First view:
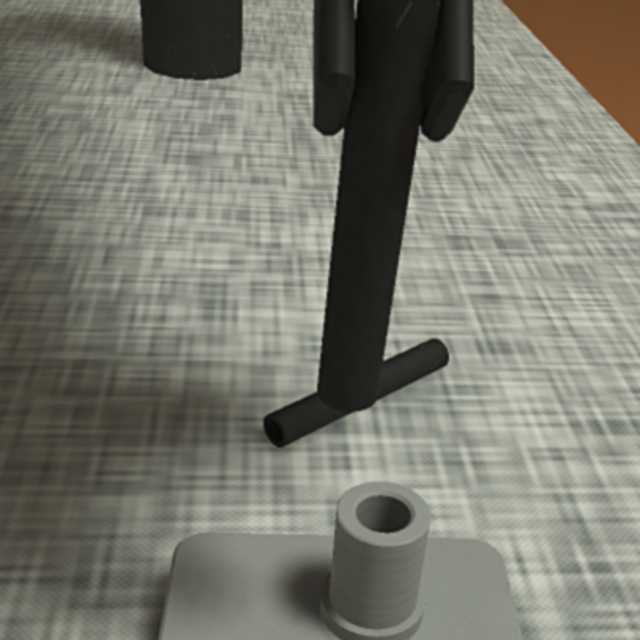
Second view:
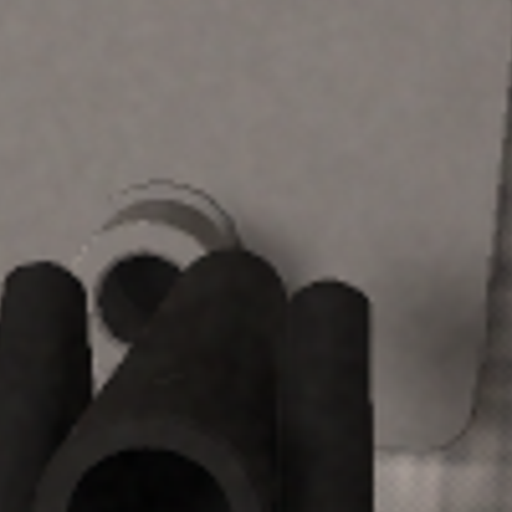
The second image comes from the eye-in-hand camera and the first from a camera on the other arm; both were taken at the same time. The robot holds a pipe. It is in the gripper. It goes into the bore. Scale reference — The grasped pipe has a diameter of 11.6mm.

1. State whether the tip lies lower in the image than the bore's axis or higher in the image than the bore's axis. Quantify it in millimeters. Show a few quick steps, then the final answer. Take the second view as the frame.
Tip at (230, 304), bore at (145, 303)
Gap along the axis ≈ 36.9 mm
Pushed straight in, it lands at (236, 252)
Its miss has a component of 51.4 px toward the top of the picture
Scale that way ≈ 7.76 px/mm
Offset = 51.4 / 7.76 = 6.6 mm
Final answer: Higher, 6.6 mm

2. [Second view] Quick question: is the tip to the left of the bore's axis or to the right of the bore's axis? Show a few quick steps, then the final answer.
Tip at (230, 304), bore at (145, 303)
Gap along the axis ≈ 36.9 mm
Pushed straight in, it lands at (236, 252)
Its miss has a component of 91.3 px right
Scale that way ≈ 7.88 px/mm
Offset = 91.3 / 7.88 = 11.6 mm
Final answer: Right

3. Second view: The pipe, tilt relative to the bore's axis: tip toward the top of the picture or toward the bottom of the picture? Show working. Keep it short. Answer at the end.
Tip at (230, 304)
50 mm back along its center line: (192, 409)
If it were straight, that would be at (216, 438)
The difference has a component of 28.7 px toward the top of the picture
At about 14.27 px/mm, that's 28.7 / 14.27 = 2.0 mm
Its tail end leans asin(2.0 / 50) = 2° that way, so its tip points toward the bottom of the picture
Final answer: Down

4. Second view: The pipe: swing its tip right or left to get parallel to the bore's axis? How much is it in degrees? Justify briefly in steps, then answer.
Tip at (230, 304)
50 mm back along its center line: (192, 409)
If it were straight, that would be at (216, 438)
The difference has a component of 23.3 px left
At about 14.92 px/mm, that's 23.3 / 14.92 = 1.6 mm
Its tail end leans asin(1.6 / 50) = 2° that way, so its tip points right
Final answer: Left, 2 degrees
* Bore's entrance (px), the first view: (383, 511)
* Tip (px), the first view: (347, 392)
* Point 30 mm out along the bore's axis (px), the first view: (397, 400)
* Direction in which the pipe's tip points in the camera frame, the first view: [-0.12, 0.77, 0.62]
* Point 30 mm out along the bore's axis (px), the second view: (123, 353)
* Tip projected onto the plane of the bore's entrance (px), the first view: (335, 534)

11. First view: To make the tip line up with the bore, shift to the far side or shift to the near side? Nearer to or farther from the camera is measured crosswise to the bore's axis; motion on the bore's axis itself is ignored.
Far side

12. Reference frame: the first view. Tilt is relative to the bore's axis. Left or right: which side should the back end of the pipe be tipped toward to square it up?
Left
